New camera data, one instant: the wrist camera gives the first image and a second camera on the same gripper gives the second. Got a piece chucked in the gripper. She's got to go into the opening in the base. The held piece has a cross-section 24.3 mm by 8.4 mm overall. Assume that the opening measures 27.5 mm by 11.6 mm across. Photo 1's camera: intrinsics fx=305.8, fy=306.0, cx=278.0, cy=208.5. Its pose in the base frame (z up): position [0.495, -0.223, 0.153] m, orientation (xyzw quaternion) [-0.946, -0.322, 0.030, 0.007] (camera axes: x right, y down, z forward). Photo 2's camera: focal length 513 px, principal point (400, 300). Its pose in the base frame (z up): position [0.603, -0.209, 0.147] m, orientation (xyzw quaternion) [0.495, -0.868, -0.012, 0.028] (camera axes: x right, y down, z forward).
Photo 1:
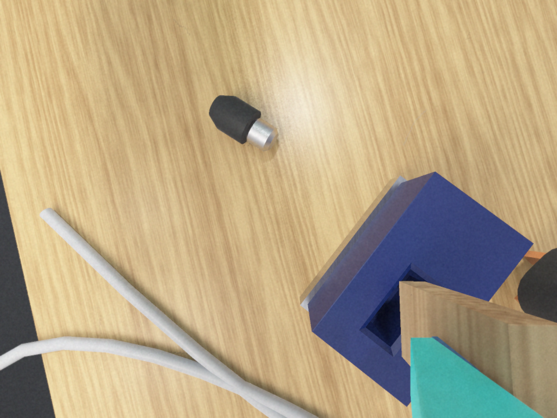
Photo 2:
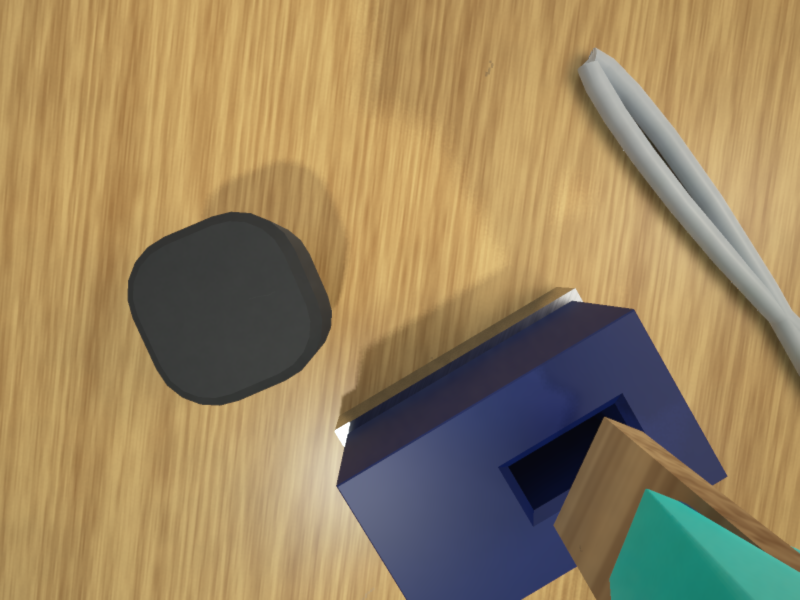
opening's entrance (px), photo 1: (402, 309)
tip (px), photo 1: (413, 318)
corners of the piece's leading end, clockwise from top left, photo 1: (398, 281), (424, 281), (428, 357), (401, 356)
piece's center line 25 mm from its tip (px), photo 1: (448, 342)
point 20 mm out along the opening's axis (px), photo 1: (426, 329)
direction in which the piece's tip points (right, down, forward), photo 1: [0.08, 0.11, 0.99]
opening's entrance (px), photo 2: (577, 460)
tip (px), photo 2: (597, 478)
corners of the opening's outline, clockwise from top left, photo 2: (510, 470), (618, 405), (644, 450), (536, 514)
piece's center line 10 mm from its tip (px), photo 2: (620, 505)
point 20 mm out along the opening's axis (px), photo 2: (620, 500)
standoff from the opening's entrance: 10.1 mm
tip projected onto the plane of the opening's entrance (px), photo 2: (577, 460)
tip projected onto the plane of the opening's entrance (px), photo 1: (402, 309)
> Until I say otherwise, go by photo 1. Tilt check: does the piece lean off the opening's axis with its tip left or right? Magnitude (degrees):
1° right
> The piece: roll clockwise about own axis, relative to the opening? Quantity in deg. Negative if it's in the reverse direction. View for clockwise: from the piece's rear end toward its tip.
-38
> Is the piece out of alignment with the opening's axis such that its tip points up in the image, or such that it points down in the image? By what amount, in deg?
5° down
